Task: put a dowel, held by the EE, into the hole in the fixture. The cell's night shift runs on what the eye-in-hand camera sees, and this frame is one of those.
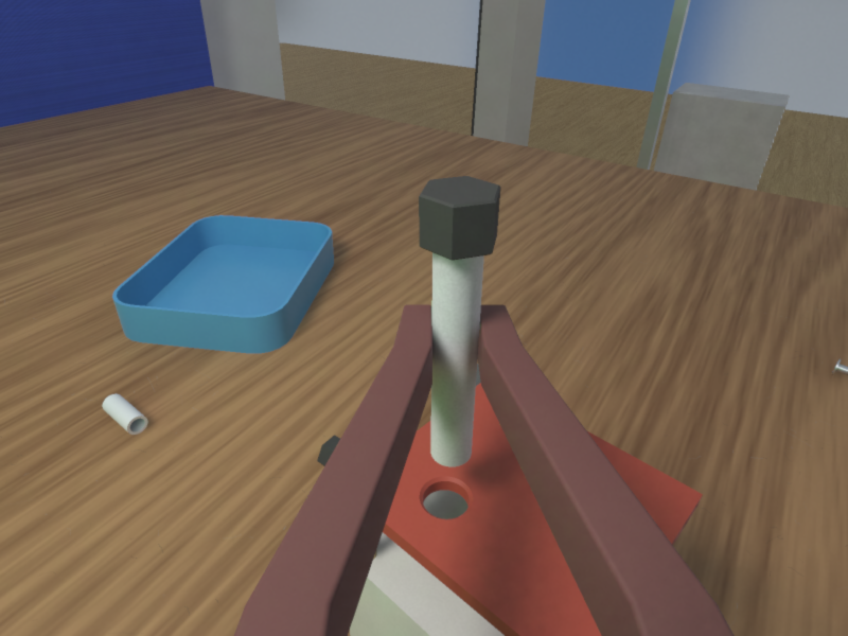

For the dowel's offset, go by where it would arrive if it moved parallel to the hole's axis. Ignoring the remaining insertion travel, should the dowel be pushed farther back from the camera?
No.
